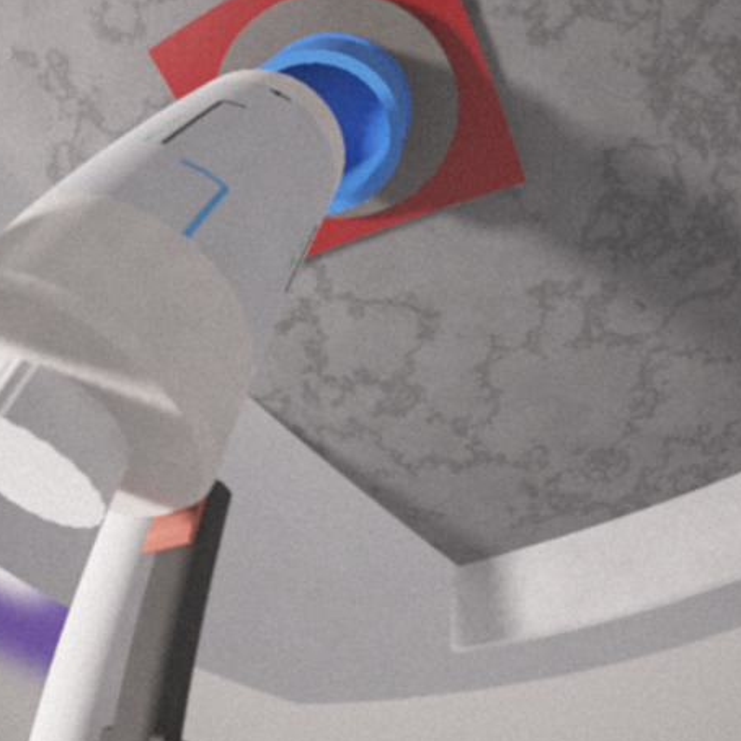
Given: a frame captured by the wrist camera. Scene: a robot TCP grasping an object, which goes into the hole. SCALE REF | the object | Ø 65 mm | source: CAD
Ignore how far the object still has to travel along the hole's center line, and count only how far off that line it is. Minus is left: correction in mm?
11.6 mm

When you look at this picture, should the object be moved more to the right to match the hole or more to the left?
right

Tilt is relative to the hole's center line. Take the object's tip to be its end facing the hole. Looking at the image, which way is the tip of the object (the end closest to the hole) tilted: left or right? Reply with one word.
right

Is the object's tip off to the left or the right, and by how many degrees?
The right, 2°

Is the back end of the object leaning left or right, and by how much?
Left, 2°

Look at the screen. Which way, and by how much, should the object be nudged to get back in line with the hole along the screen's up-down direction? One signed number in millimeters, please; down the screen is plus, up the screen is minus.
+7.0 mm

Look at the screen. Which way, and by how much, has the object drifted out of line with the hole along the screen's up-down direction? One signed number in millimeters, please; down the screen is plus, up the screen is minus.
-7.0 mm
